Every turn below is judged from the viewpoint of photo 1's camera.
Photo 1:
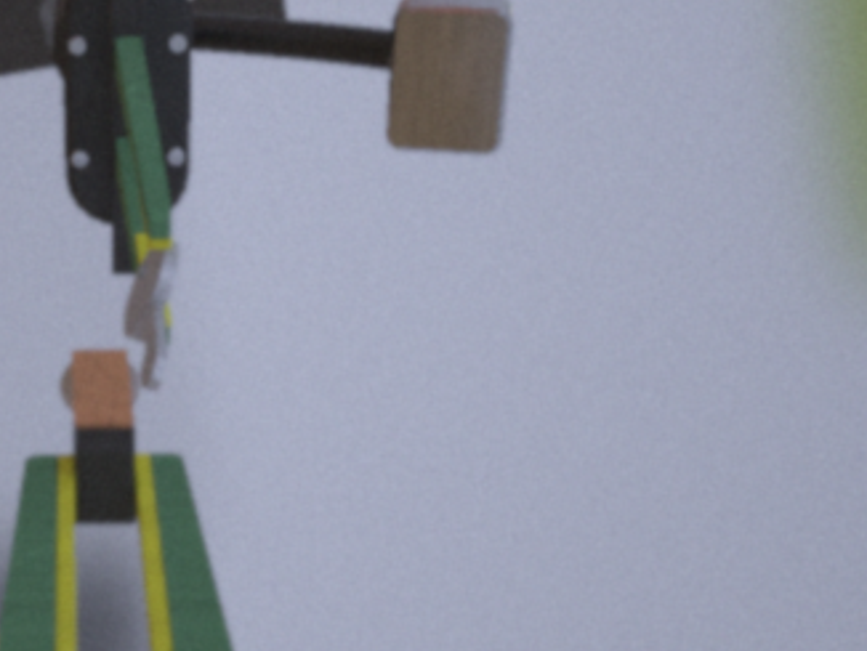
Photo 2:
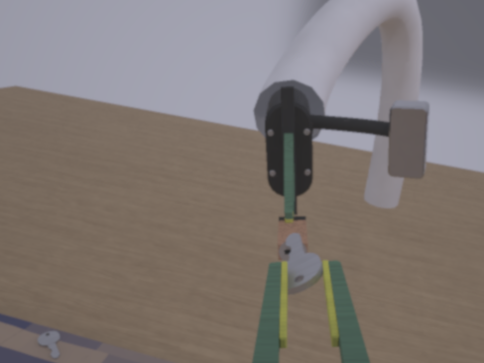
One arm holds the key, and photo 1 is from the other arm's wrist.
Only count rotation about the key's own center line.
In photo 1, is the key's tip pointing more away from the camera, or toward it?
toward
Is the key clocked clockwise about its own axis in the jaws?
yes
